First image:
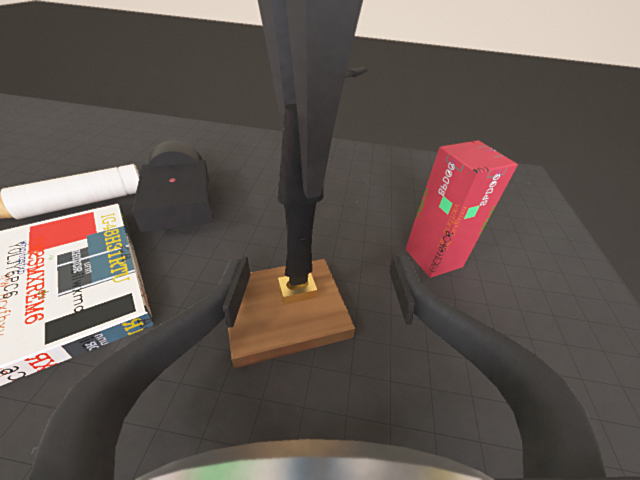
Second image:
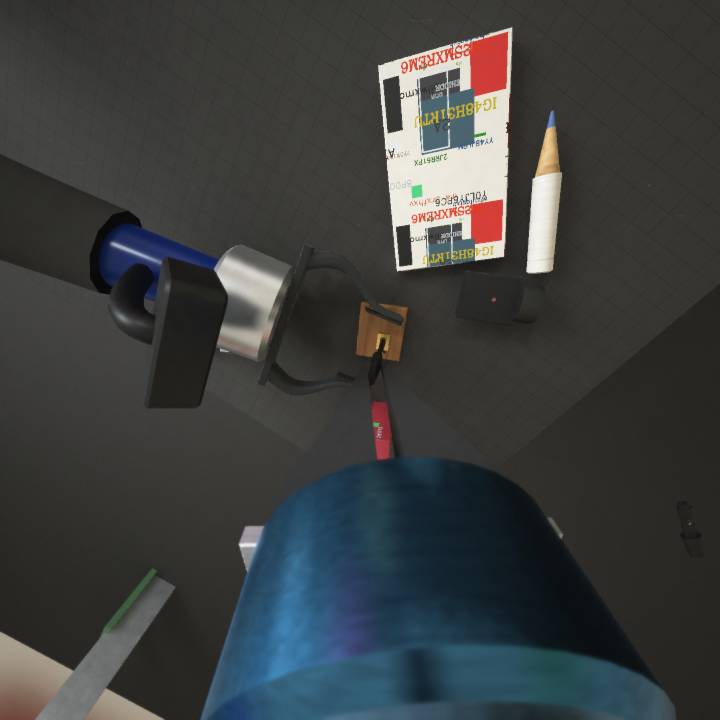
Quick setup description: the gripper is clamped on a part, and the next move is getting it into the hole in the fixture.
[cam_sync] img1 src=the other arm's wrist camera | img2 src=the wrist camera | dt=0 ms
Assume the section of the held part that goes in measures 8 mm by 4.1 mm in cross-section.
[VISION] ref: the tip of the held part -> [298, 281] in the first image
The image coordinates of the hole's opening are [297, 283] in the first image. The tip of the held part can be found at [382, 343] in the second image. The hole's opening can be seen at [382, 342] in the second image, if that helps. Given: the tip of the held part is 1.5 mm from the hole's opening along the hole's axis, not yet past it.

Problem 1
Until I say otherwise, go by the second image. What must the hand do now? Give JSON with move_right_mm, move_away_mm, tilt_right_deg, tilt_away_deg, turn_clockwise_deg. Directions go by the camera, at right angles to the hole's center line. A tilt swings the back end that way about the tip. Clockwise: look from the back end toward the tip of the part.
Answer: {"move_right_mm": -0.1, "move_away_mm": -0.4, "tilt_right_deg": 0, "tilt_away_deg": 0, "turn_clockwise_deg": 0}
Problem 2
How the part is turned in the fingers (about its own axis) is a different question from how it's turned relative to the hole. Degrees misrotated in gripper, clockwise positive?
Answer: +7.0°
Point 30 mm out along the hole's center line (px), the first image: [298, 228]
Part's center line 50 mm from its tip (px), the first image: [301, 175]
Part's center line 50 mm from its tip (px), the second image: [375, 366]
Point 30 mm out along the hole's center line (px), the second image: [379, 354]
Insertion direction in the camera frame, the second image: [0.17, -0.36, 0.92]
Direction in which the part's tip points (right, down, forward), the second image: [0.17, -0.37, 0.91]
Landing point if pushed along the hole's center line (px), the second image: [382, 342]
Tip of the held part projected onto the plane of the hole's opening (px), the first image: [298, 283]
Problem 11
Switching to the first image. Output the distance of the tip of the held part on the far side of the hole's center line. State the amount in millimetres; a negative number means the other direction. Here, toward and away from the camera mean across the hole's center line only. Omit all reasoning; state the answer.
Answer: 0
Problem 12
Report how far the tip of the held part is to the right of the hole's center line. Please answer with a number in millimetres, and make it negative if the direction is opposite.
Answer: 0
